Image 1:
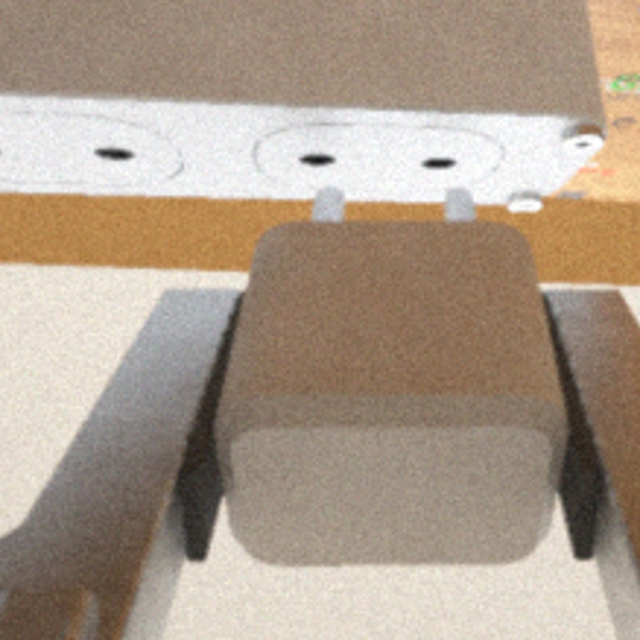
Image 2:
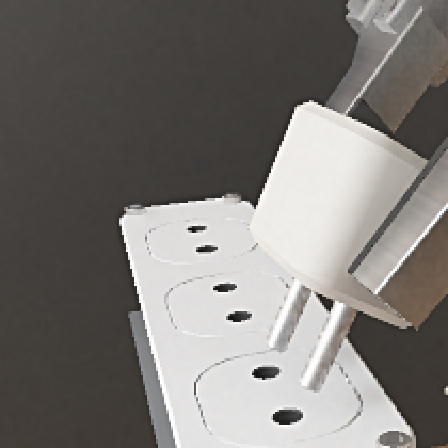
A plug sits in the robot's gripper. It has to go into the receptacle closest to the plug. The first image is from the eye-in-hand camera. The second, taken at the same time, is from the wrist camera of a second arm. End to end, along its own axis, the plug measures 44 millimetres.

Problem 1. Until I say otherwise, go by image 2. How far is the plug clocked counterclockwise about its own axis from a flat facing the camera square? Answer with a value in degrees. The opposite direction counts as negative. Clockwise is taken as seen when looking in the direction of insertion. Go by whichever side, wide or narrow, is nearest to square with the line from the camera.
28
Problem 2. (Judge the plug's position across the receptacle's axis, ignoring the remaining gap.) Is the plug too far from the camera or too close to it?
Too close to the camera, by 1 mm.
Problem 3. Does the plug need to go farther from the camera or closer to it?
Farther from the camera, by 1 mm.
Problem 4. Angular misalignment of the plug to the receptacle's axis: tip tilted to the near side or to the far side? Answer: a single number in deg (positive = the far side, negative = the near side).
-11
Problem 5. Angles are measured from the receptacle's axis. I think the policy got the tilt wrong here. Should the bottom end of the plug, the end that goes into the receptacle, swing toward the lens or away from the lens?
away
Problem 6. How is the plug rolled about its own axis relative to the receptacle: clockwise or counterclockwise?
counterclockwise
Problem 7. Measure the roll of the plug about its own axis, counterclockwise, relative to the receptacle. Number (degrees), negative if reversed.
6
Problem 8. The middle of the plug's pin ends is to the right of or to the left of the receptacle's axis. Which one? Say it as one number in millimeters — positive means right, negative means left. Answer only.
3
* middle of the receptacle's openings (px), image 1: (378, 161)
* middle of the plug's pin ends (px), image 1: (394, 195)
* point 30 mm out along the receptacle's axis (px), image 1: (377, 376)
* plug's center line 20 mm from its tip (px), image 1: (393, 304)
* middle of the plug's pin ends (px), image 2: (290, 367)
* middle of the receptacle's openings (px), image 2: (276, 393)
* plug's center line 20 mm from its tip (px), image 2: (333, 271)
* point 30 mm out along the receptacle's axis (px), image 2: (255, 242)
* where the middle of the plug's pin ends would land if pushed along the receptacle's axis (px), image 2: (294, 395)
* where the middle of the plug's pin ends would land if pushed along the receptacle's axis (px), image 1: (394, 155)
